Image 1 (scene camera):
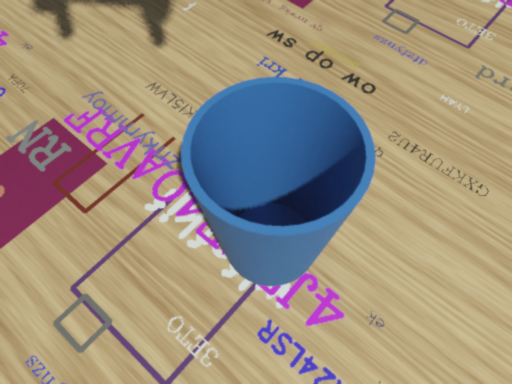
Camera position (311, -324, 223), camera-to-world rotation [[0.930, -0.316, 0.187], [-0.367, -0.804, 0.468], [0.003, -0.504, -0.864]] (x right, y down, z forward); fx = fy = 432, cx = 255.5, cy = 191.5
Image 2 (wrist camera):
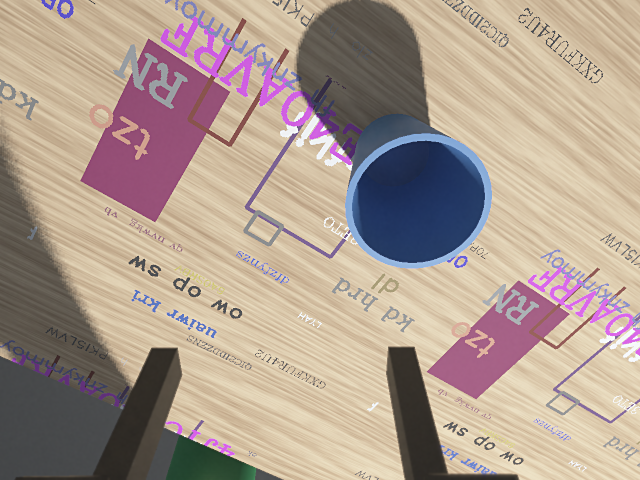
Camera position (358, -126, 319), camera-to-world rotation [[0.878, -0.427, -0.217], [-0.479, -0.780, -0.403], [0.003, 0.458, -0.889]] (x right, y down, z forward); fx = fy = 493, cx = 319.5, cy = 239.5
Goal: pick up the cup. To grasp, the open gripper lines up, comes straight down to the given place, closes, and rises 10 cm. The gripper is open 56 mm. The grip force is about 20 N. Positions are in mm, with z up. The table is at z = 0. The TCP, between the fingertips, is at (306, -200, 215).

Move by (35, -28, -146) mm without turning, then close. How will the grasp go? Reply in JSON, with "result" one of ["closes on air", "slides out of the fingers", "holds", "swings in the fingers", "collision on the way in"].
{"result": "holds"}

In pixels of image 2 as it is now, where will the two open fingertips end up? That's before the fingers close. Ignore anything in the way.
(330, 191) and (434, 190)

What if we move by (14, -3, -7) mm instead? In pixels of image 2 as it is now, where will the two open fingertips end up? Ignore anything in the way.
(233, 331) and (433, 330)

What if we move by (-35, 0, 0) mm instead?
(81, 406) and (277, 405)

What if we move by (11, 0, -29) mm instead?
(230, 286) and (405, 285)

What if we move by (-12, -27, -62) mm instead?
(233, 314) and (370, 313)

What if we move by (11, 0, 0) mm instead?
(214, 345) and (425, 344)

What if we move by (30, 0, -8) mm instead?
(278, 300) and (484, 299)

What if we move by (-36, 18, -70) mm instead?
(124, 245) and (264, 244)

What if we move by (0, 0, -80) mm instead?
(227, 229) and (362, 229)
